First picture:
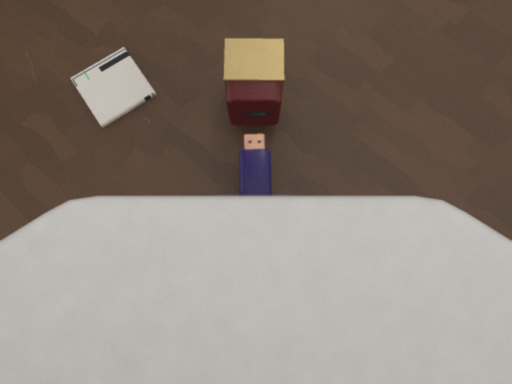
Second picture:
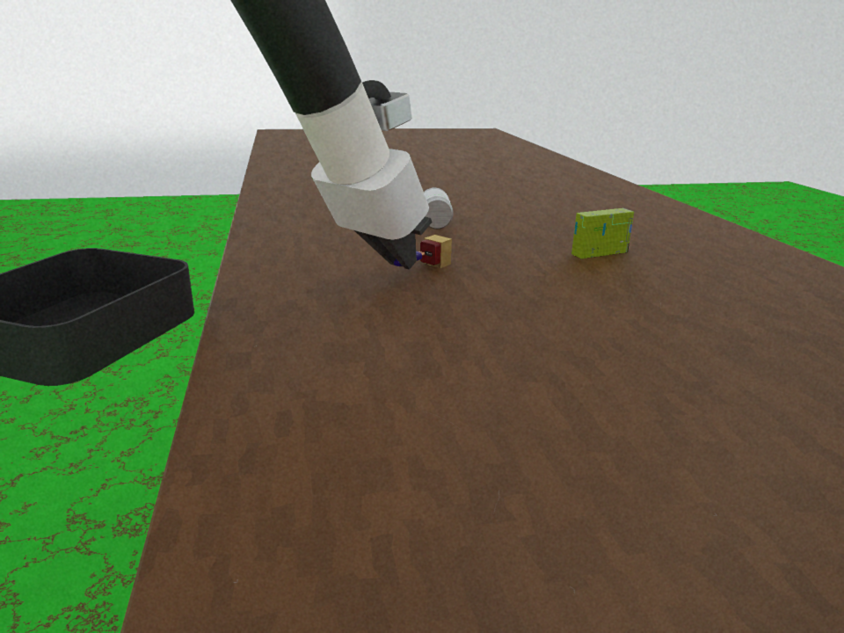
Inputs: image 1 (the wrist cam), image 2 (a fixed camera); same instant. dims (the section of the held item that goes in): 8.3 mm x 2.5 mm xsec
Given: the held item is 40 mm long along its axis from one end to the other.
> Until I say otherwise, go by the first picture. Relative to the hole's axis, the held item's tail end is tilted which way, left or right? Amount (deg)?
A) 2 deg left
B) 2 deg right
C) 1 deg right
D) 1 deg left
B
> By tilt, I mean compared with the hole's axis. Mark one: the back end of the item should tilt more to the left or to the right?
left
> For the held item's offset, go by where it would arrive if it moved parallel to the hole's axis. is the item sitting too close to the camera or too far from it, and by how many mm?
too close to the camera, 2.8 mm
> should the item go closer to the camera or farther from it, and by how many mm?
farther from the camera, 2.8 mm
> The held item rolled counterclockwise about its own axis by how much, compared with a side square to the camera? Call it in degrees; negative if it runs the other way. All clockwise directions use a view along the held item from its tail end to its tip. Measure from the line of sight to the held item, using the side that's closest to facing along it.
0
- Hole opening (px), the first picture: (257, 114)
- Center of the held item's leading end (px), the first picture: (254, 134)
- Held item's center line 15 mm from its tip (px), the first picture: (255, 171)
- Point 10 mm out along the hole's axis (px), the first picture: (256, 137)
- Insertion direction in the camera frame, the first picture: [0.01, -0.98, 0.22]
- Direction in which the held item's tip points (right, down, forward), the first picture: [-0.02, -0.98, 0.18]
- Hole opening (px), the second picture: (428, 253)
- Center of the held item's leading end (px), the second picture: (421, 253)
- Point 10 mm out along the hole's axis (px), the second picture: (422, 255)
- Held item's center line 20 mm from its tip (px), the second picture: (409, 258)
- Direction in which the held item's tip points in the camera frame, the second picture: [0.62, -0.34, 0.71]
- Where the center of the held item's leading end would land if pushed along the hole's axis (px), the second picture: (427, 250)
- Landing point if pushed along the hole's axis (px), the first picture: (254, 111)
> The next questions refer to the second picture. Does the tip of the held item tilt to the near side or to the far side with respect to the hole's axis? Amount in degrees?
0 deg
